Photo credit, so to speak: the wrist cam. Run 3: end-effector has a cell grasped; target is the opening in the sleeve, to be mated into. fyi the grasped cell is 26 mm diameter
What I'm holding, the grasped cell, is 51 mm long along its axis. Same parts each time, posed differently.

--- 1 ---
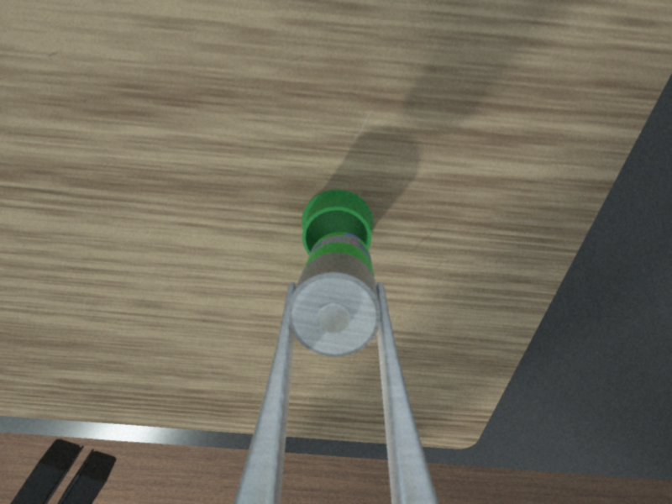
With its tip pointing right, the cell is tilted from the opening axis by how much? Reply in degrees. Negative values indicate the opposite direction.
2
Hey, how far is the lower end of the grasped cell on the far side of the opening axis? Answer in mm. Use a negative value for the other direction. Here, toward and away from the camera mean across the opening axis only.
4.0
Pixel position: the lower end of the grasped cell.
(340, 261)

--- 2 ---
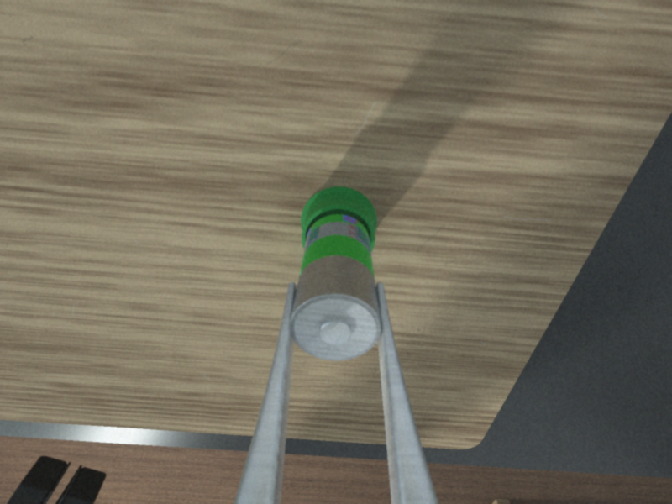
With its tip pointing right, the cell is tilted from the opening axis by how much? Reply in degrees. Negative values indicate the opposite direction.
0
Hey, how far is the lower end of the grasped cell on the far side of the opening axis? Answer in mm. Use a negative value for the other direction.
-0.6
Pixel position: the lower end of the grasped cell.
(337, 242)

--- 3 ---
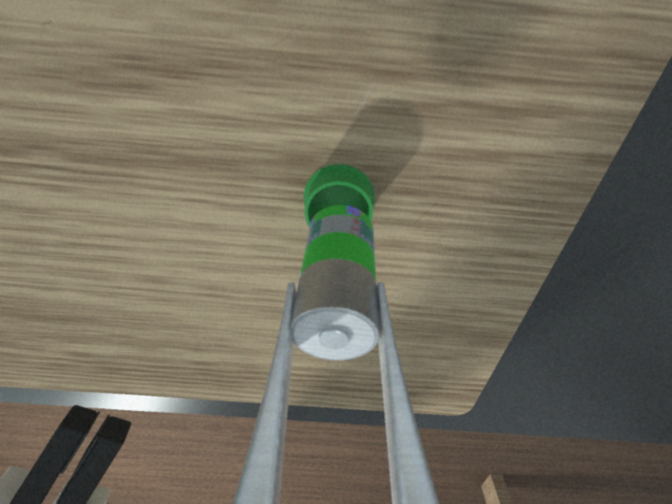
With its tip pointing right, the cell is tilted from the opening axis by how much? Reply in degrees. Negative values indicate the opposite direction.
2
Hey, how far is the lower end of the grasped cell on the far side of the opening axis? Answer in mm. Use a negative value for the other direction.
-2.0
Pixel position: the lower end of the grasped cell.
(341, 231)

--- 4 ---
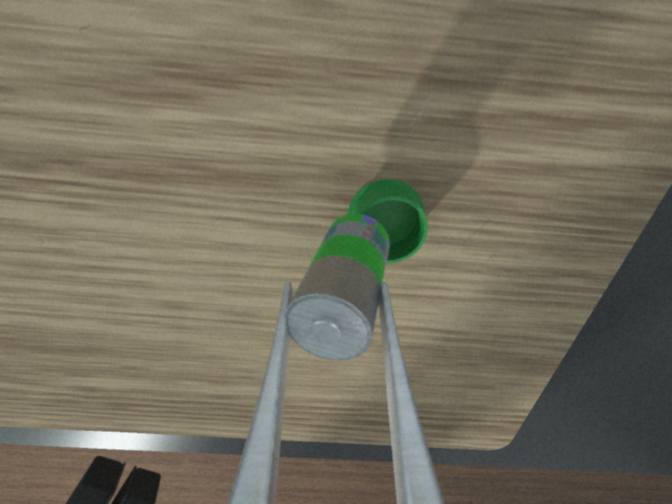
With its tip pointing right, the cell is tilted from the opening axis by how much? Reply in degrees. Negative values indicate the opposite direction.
14
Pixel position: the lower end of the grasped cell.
(357, 241)

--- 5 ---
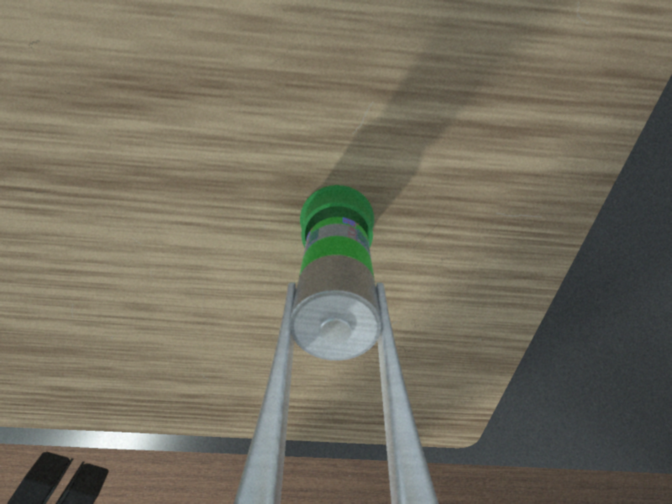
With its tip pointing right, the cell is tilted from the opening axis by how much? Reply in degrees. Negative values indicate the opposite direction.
1
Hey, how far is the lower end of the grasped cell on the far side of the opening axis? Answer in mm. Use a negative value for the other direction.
0.3
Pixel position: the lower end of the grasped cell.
(337, 245)

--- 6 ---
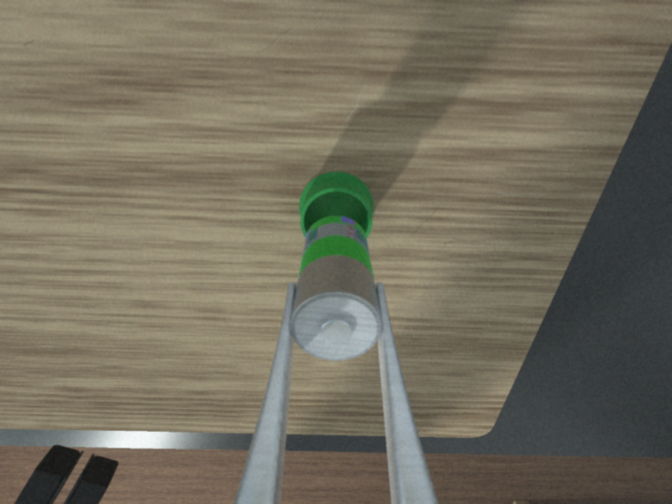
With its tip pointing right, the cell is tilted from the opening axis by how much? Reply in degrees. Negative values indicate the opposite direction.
0
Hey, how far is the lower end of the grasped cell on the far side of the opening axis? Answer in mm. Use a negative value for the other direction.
5.2
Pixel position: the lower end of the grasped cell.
(336, 244)

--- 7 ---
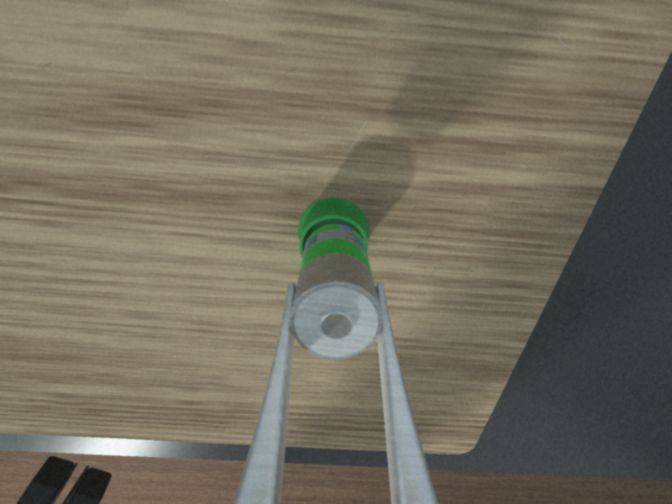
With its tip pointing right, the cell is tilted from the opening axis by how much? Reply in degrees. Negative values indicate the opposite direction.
0
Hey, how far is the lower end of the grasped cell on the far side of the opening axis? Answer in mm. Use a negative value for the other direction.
-3.0
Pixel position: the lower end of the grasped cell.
(335, 253)

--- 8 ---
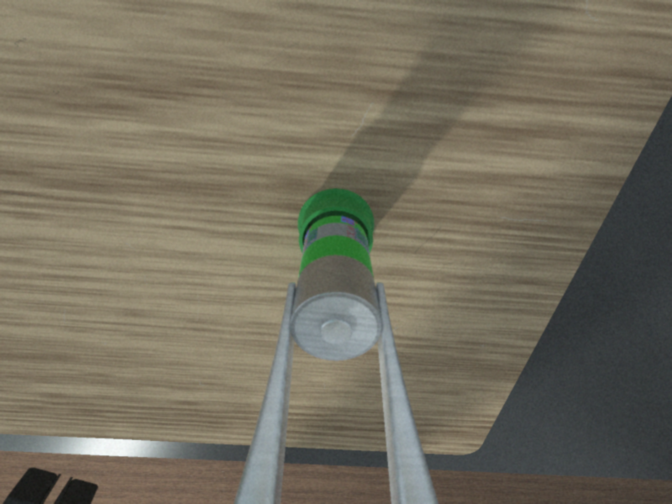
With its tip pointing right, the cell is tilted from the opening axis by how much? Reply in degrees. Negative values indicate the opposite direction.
0
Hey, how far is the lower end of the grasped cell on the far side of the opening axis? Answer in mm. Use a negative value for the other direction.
0.0
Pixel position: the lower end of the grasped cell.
(336, 244)
